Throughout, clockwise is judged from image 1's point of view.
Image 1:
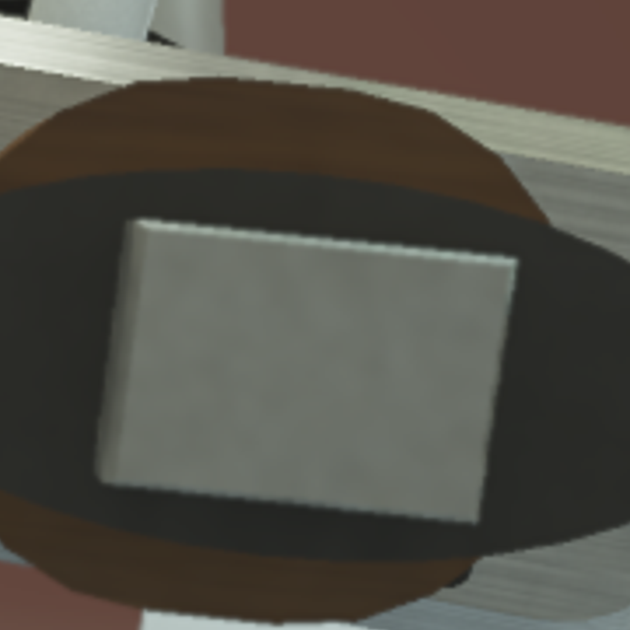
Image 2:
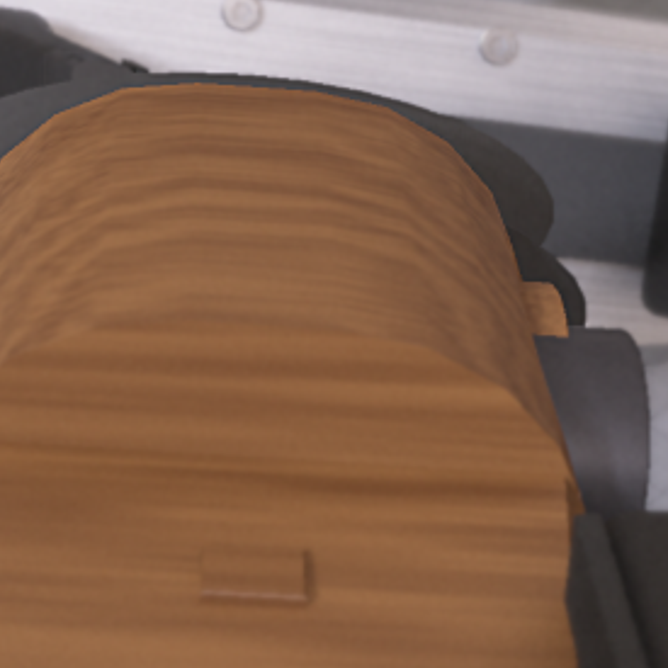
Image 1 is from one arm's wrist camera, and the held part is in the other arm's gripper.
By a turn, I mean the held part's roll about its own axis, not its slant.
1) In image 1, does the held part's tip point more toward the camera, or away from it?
Toward

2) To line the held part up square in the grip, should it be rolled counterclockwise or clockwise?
Clockwise

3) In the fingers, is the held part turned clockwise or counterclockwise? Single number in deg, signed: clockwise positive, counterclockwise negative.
-4
